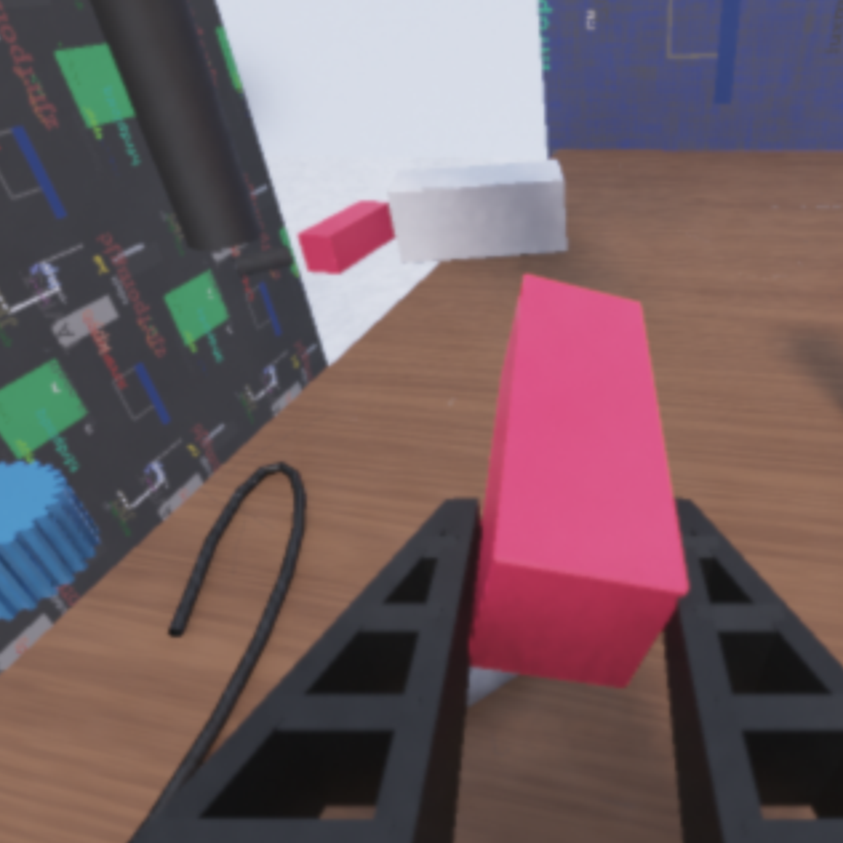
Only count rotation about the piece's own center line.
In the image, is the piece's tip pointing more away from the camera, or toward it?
away

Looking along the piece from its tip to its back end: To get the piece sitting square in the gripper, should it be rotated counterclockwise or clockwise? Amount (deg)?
15° clockwise
